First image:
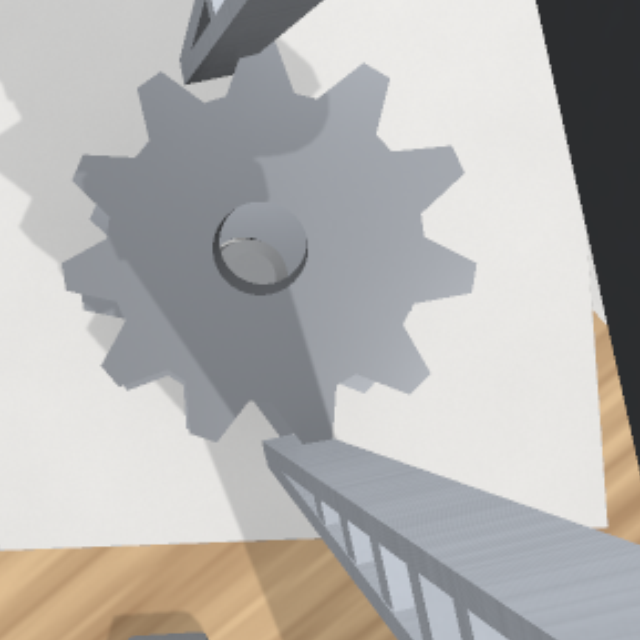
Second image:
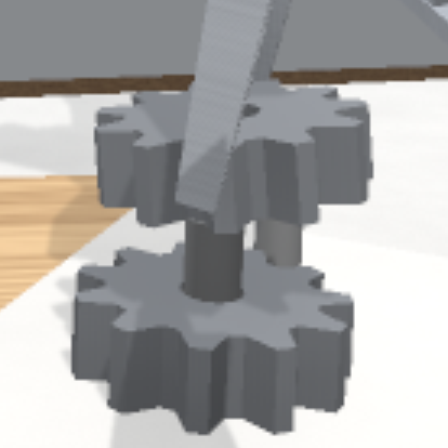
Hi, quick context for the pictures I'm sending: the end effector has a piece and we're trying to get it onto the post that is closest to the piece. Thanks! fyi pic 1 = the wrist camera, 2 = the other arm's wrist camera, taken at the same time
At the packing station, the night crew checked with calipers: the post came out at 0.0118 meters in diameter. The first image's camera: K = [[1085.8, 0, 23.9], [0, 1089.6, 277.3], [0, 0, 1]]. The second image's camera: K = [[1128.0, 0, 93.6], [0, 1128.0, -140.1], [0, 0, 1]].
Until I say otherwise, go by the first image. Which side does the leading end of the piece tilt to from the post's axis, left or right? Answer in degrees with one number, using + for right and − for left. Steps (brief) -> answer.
Leading end at (262, 241)
10 mm back along its center line: (261, 246)
If it were straight, that would be at (267, 240)
The difference has a component of 6.8 px left
At about 7.16 px/mm, that's 6.8 / 7.16 = 0.9 mm
Its tail end leans asin(0.9 / 10) = 5° that way, so its leading end points right
Answer: +5

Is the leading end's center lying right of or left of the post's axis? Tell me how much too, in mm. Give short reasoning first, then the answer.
Leading end at (262, 241), post at (250, 277)
Gap along the axis ≈ 3.6 mm
Pushed straight on, it lands at (261, 241)
Its miss has a component of 10.9 px right
Scale that way ≈ 6.58 px/mm
Offset = 10.9 / 6.58 = 1.7 mm
Answer: right, 1.7 mm

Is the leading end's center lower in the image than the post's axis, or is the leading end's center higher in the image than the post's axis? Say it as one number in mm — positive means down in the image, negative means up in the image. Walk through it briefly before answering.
Leading end at (262, 241), post at (250, 277)
Gap along the axis ≈ 3.6 mm
Pushed straight on, it lands at (261, 241)
Its miss has a component of 35.4 px up in the image
Scale that way ≈ 6.47 px/mm
Offset = 35.4 / 6.47 = 5.5 mm
Answer: -5.5

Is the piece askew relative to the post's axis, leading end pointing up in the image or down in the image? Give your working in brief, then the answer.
Leading end at (262, 241)
10 mm back along its center line: (261, 246)
If it were straight, that would be at (267, 240)
The difference has a component of 5.4 px down in the image
At about 7.04 px/mm, that's 5.4 / 7.04 = 0.8 mm
Its tail end leans asin(0.8 / 10) = 5° that way, so its leading end points up in the image
Answer: up
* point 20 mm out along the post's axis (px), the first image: (258, 280)
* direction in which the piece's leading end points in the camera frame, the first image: [0.24, -0.10, 0.97]
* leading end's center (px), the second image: (233, 184)
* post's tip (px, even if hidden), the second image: (215, 207)
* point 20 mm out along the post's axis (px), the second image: (220, 107)
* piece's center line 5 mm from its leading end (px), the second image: (232, 160)
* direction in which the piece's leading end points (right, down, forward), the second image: [0.07, 1.00, 0.03]
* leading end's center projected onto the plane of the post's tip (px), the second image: (233, 201)
